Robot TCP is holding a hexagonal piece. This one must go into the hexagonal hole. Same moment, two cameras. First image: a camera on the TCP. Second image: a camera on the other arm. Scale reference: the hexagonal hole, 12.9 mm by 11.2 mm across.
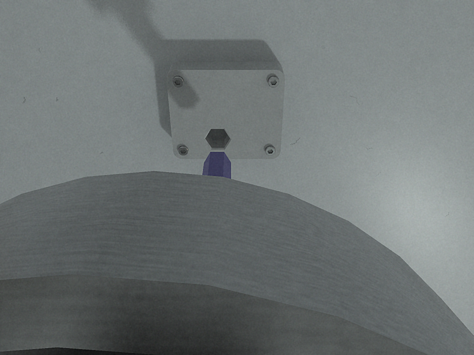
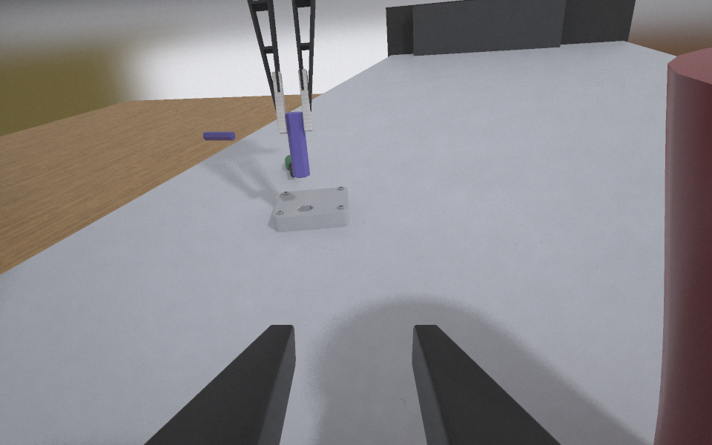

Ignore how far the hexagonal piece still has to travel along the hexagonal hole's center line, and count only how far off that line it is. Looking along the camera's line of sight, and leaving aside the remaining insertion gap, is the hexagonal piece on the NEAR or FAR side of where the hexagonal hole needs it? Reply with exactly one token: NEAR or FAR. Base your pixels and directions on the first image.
NEAR
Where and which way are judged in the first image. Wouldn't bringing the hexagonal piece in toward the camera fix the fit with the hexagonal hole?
No
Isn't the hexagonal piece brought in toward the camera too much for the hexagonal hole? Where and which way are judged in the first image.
Yes
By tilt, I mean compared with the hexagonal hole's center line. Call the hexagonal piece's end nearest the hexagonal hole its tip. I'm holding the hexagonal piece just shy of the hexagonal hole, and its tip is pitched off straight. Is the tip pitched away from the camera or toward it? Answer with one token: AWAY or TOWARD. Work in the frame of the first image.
AWAY
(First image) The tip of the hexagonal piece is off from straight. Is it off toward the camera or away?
away
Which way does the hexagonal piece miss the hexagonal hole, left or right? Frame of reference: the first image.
right
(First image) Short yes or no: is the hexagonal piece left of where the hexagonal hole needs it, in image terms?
No
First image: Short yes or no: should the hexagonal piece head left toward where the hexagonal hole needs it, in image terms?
Yes
